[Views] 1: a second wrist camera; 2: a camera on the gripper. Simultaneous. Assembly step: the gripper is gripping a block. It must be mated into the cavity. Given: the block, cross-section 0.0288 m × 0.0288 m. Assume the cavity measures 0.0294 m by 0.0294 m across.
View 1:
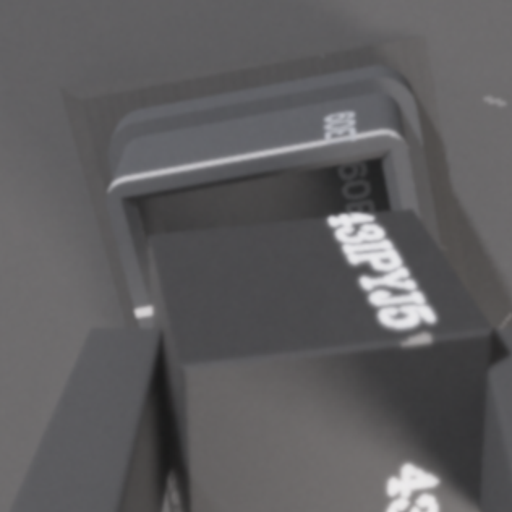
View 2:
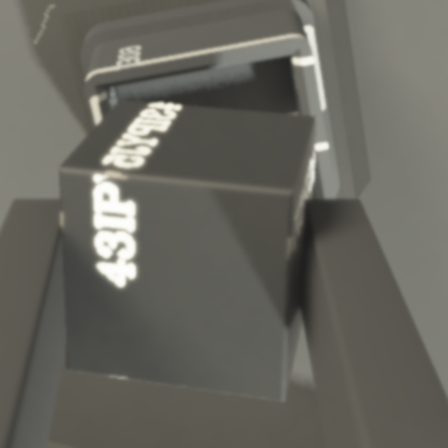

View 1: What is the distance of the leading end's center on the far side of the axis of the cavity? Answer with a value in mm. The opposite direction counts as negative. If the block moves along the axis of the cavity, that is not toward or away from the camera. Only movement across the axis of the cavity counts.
-0.9
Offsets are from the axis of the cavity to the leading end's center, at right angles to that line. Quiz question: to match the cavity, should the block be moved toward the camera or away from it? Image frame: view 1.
Away from it
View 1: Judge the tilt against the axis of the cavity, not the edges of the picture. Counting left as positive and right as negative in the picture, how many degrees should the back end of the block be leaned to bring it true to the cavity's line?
13°
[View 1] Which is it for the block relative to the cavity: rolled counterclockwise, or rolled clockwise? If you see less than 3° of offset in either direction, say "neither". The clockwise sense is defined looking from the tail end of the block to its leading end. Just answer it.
Clockwise
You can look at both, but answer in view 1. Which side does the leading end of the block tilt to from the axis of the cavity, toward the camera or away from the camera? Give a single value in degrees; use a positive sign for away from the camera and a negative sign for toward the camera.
-2
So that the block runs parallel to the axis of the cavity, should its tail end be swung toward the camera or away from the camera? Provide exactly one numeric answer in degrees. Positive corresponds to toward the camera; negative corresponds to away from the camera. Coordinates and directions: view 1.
2
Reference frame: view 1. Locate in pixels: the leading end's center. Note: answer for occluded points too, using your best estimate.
[283, 335]
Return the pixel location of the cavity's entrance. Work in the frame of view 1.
[282, 294]
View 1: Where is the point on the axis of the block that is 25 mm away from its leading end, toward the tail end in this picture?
[336, 472]
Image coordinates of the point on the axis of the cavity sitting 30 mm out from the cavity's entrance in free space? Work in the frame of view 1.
[274, 435]
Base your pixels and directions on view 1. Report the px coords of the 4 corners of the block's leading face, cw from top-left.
[152, 236], [407, 211], [400, 423], [163, 455]
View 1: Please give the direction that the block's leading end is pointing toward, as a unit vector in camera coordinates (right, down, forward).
[-0.23, -0.39, 0.89]
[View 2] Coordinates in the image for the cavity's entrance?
[215, 159]
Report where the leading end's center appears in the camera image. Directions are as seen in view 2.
[214, 198]
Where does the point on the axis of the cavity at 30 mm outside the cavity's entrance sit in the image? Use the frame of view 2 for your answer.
[221, 259]
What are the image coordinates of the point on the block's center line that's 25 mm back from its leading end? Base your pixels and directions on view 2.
[174, 282]
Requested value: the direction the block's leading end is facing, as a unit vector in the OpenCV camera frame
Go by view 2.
[0.23, -0.29, 0.93]
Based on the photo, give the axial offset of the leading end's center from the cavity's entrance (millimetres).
11.5 mm
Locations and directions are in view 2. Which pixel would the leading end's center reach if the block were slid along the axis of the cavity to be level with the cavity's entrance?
[212, 164]
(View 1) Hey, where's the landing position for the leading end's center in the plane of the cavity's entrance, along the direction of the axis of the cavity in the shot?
[285, 288]
